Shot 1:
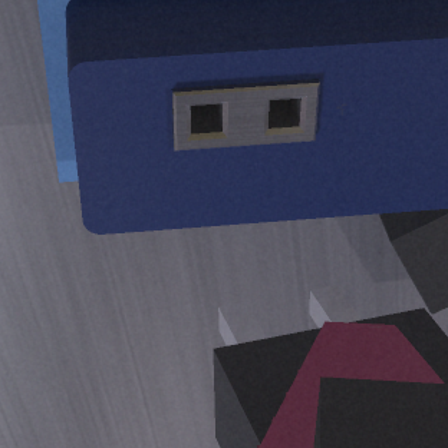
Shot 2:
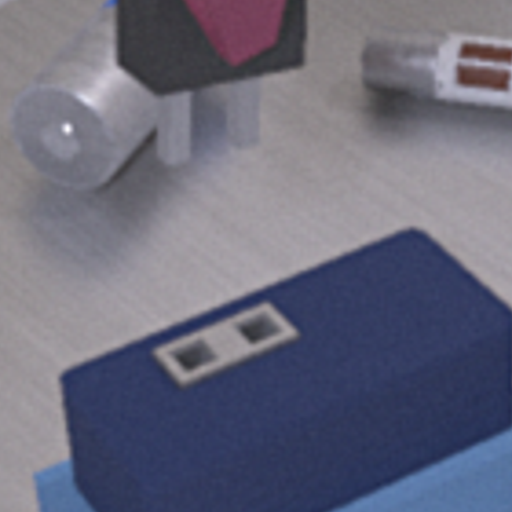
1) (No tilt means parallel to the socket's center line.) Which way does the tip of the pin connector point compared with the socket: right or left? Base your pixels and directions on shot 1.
Left
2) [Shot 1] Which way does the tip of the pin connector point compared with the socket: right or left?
Left
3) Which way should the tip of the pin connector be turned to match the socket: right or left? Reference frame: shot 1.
Right
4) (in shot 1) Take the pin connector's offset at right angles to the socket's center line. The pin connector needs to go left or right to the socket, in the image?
Right
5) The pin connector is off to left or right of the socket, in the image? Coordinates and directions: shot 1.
Left
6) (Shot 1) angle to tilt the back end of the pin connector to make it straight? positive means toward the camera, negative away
-4°
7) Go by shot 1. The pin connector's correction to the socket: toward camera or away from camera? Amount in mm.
Toward camera, 2.7 mm.
